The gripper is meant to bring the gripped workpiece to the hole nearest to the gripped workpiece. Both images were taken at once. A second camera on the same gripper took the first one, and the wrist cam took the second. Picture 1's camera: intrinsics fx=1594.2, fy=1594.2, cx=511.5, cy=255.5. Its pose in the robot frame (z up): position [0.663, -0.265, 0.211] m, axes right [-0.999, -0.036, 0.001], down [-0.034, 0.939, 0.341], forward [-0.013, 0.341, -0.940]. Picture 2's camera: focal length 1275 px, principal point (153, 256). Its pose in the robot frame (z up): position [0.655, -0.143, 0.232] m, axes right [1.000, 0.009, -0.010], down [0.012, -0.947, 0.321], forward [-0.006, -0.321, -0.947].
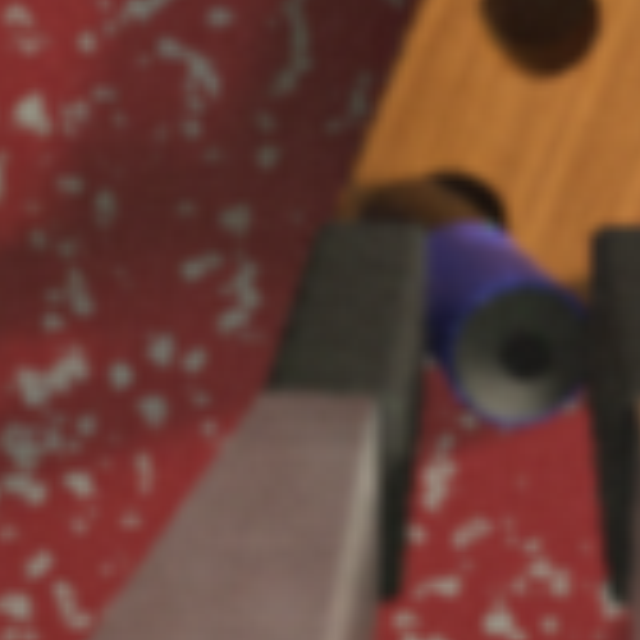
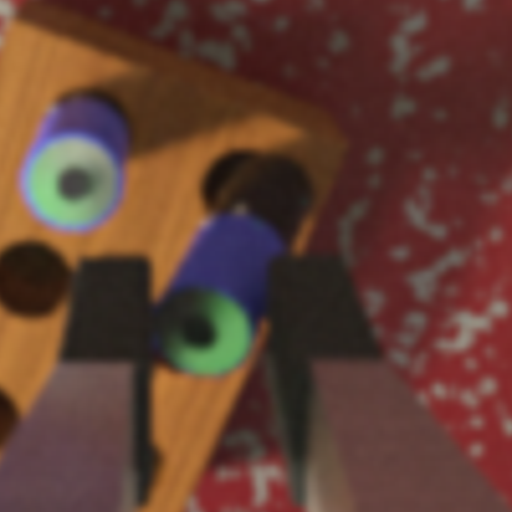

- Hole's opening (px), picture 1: (449, 227)
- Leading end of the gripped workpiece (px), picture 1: (411, 234)
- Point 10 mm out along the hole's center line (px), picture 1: (446, 255)
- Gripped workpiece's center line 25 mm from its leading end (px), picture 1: (459, 285)
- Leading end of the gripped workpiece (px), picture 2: (272, 191)
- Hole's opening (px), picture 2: (244, 190)
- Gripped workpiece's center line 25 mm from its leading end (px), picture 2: (240, 253)
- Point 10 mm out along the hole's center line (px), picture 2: (247, 207)
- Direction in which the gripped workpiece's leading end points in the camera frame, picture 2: [0.27, -0.41, 0.87]
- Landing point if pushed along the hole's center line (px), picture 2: (271, 188)
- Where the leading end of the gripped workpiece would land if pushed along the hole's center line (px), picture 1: (412, 229)
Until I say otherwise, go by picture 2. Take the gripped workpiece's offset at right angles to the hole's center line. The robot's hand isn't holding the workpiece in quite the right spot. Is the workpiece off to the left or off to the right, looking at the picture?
It's off to the right.
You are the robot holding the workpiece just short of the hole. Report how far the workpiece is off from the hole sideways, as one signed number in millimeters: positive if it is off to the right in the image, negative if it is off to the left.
+4.5 mm
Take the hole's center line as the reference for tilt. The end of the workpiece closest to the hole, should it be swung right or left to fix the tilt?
It should be swung left.
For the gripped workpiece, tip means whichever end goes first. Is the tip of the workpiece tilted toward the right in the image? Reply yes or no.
yes
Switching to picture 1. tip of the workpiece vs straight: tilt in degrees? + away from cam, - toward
+8.4°
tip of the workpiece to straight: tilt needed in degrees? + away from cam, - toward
-8.4°
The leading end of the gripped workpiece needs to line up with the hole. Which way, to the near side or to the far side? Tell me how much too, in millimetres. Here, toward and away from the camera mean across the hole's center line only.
0.9 mm to the near side
